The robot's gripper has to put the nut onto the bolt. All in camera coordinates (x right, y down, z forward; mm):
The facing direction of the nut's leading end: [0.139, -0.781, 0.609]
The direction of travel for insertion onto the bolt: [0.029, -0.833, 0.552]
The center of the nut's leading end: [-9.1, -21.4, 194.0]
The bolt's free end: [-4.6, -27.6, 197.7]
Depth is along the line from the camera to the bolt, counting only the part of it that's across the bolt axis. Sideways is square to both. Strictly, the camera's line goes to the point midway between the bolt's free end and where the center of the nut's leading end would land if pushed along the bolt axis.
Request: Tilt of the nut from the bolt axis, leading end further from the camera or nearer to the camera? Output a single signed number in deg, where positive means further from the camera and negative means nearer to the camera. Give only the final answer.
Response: 3.9
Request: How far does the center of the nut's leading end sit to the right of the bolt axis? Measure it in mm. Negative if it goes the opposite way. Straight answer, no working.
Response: -4.3
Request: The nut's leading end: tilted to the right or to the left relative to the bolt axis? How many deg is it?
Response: 6.6° right
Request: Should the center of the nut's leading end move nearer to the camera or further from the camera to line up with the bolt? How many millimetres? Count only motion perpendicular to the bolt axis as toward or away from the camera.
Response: 0.7 mm nearer
